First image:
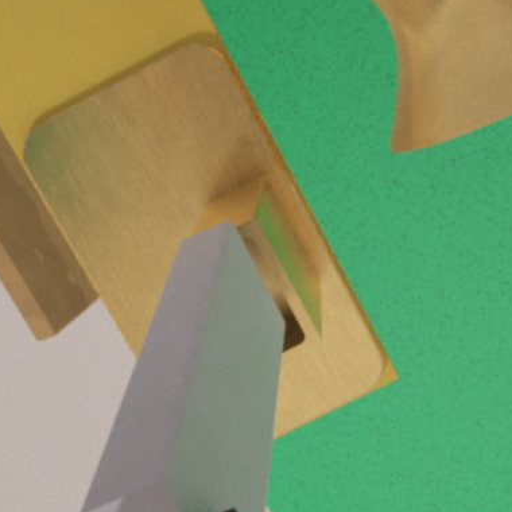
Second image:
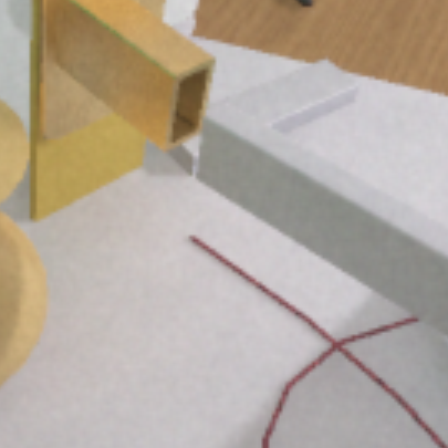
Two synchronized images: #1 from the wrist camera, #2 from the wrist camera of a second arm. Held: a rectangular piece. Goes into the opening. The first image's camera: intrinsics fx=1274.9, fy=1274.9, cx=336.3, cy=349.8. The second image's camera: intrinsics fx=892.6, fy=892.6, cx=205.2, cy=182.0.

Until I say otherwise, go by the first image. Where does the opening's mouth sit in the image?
(253, 301)

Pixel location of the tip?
(232, 285)

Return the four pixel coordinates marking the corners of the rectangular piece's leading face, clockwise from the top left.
(176, 243), (230, 218), (287, 326), (234, 350)

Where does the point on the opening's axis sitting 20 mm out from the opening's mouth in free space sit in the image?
(249, 322)

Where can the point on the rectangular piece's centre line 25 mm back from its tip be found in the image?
(223, 324)

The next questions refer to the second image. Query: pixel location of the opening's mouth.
(189, 106)

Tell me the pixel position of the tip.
(211, 142)

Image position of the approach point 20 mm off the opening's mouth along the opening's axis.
(227, 134)

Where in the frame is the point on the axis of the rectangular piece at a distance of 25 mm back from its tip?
(264, 173)

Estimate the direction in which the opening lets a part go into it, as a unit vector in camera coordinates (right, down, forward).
[-0.70, -0.56, 0.45]

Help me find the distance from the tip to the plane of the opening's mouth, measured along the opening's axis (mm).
14

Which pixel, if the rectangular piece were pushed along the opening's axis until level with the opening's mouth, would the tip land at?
(187, 122)

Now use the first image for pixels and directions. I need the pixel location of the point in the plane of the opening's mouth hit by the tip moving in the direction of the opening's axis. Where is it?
(236, 272)

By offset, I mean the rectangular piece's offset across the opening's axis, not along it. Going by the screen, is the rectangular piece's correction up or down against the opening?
The correction is down on the screen.

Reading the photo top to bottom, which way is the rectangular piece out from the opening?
Toward the top

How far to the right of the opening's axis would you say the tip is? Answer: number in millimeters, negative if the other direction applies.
-4

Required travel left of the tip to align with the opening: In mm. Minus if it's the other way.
-4

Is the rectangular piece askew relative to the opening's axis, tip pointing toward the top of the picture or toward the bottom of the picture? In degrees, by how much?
6 deg up

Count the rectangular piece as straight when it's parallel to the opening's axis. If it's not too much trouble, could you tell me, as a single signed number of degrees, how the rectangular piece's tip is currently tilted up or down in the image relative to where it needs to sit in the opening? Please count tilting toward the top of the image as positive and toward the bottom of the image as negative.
+6°

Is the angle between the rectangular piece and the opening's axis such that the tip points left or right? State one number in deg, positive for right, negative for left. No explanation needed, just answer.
1

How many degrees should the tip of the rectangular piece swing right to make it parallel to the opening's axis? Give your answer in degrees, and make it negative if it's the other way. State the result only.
-1

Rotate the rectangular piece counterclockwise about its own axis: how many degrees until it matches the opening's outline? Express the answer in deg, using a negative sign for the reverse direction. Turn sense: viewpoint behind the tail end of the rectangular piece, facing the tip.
2

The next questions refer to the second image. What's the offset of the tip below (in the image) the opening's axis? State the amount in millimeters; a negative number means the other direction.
6

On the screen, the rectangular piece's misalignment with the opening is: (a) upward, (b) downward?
(b) downward
